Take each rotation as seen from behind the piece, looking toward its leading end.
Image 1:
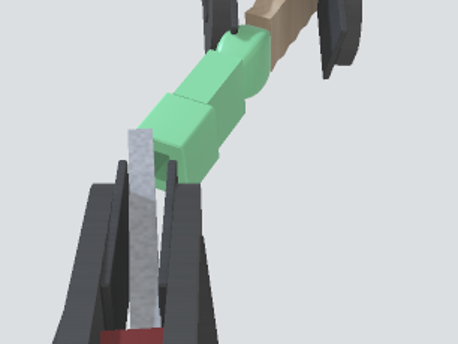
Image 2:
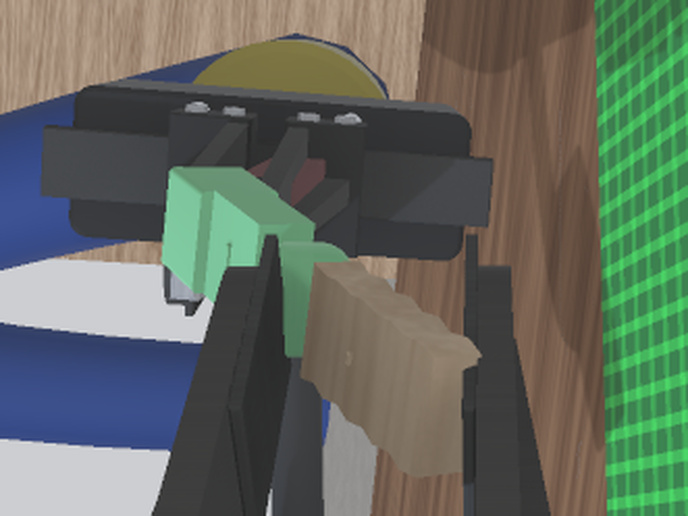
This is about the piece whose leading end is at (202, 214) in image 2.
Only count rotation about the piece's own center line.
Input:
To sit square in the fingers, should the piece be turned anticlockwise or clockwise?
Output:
anticlockwise
